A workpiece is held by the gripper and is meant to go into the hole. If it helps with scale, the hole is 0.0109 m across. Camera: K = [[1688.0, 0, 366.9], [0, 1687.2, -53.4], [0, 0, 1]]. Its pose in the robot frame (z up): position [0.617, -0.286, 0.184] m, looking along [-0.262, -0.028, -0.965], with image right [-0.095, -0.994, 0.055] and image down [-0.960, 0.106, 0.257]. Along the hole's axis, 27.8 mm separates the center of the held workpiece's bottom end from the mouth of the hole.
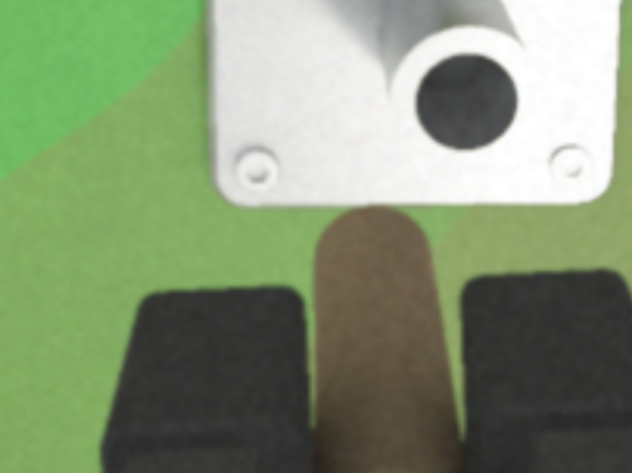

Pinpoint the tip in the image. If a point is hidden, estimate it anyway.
(372, 253)

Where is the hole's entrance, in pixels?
(467, 102)

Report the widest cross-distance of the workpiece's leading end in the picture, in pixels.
85

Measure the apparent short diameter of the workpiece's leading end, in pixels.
78

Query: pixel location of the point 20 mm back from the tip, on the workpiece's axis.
(382, 368)

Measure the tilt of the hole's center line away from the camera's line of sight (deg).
21

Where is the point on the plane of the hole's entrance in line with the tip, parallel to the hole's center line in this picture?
(356, 134)

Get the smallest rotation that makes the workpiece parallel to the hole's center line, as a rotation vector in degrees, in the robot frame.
[1, -1, 0]

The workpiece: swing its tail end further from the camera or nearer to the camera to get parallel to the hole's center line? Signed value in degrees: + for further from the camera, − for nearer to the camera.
1

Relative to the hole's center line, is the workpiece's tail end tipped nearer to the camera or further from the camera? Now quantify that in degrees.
1 degree nearer

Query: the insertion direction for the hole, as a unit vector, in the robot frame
[0.00, 0.00, -1.00]

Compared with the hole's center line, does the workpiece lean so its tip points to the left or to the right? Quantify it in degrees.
1 degree right

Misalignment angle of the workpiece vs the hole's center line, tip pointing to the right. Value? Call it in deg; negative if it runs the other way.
1
